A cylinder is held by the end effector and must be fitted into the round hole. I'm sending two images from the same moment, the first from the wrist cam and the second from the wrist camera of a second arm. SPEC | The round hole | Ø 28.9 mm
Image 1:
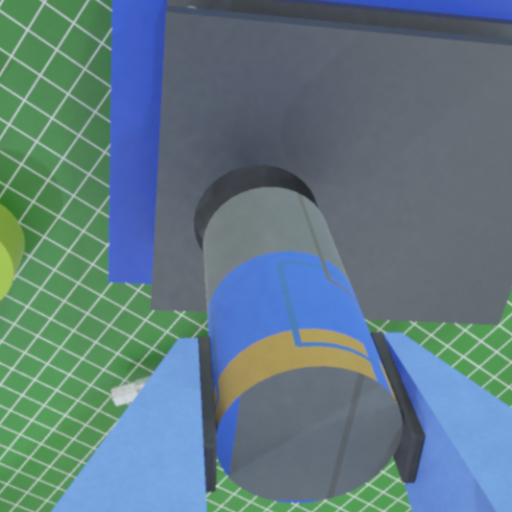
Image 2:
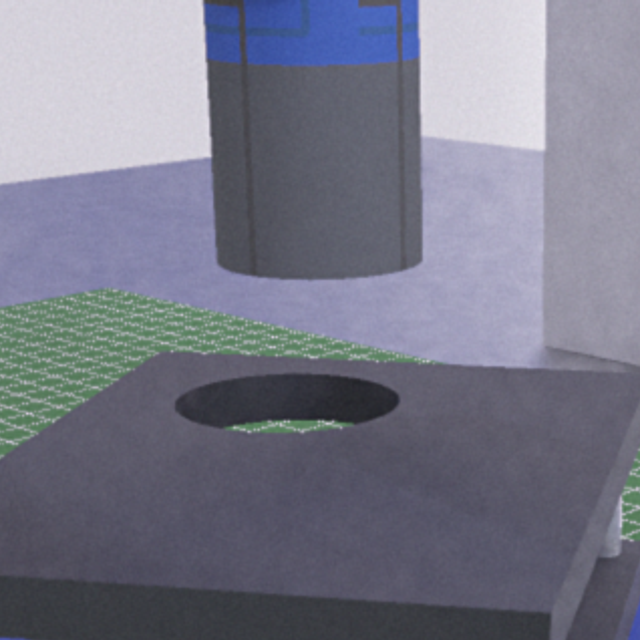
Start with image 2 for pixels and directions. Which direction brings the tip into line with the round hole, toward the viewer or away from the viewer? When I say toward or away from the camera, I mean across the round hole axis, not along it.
away
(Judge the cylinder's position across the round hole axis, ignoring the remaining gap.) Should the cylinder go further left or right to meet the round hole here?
left
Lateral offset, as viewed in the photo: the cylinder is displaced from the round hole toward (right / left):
Right
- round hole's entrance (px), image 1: (256, 223)
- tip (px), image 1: (266, 244)
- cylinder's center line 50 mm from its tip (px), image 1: (305, 422)
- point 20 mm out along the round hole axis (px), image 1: (266, 269)
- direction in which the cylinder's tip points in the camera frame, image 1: [-0.08, -0.51, 0.86]
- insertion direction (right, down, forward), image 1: [-0.08, -0.51, 0.86]
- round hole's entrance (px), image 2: (287, 401)
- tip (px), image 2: (320, 259)
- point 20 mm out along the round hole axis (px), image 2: (281, 245)
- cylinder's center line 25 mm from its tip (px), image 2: (313, 51)
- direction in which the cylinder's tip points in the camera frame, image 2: [0.00, 0.93, 0.36]
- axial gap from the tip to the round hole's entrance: 18.3 mm
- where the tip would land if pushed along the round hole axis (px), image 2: (325, 402)
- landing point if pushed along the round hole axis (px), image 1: (257, 204)
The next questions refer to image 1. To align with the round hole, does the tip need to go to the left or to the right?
left
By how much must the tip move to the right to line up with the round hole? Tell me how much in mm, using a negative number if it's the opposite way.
-1.0
